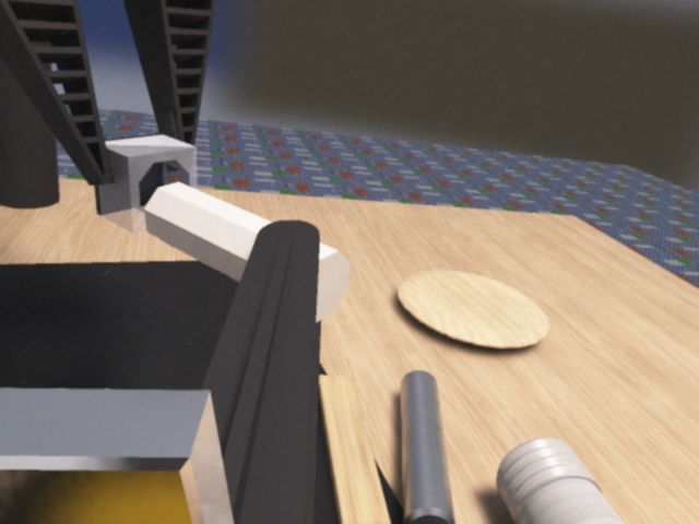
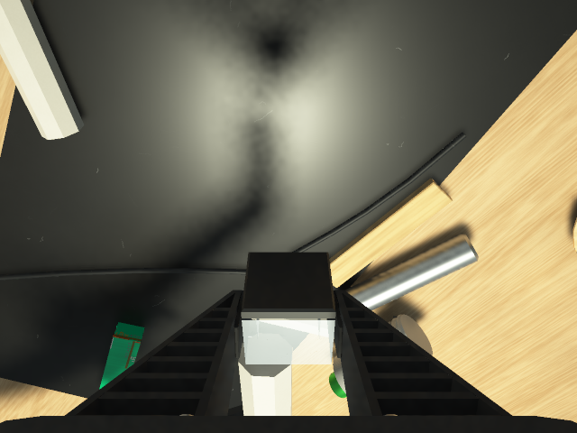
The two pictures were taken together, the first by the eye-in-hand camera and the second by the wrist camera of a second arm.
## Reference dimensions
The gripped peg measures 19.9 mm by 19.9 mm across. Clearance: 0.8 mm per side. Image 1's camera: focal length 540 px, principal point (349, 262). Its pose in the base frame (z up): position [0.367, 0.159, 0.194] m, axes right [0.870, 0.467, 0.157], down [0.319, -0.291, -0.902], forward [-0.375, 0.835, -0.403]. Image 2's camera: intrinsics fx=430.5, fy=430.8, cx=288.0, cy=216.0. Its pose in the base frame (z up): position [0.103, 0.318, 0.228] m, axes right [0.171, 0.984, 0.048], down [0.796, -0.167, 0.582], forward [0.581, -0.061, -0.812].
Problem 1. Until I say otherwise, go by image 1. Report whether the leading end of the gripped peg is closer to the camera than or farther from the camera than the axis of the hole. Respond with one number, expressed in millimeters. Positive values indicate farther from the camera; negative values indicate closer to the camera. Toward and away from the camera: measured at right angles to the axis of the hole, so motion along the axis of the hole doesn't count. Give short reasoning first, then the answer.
Image 1: tip at (171, 212), hole at (165, 189)
Image 2: tip at (265, 353), hole at (288, 331)
Let g be the gap along the axis, d the offset away from image 1's camera, and s the offset downward in image 1
s ≈ 6.6 mm
In image 1 it looks 4.7 mm out along the axis: 0.62 g + 0.78 d - 0.02 s = 4.7
In image 2 it looks 8.4 mm out along the axis: 0.65 g - 0.41 d - 0.64 s = 8.4
Solving: g = 15.5 mm, d = -6.2 mm
Answer: -6.2
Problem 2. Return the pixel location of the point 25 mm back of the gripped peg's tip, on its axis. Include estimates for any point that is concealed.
(218, 235)
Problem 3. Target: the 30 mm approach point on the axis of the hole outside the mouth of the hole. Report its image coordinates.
(218, 213)
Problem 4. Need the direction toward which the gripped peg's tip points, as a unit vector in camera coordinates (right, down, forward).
[-0.78, -0.34, 0.52]
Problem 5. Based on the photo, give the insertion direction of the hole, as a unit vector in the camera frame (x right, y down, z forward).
[-0.78, -0.34, 0.52]
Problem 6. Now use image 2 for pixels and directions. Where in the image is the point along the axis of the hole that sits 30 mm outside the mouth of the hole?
(288, 382)
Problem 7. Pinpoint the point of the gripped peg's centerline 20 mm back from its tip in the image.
(267, 385)
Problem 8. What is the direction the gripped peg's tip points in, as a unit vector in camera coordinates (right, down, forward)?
[0.00, -0.83, -0.56]
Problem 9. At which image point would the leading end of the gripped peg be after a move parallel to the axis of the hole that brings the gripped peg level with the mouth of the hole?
(264, 326)
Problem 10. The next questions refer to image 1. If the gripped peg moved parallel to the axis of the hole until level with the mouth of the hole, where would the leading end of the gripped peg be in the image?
(144, 199)
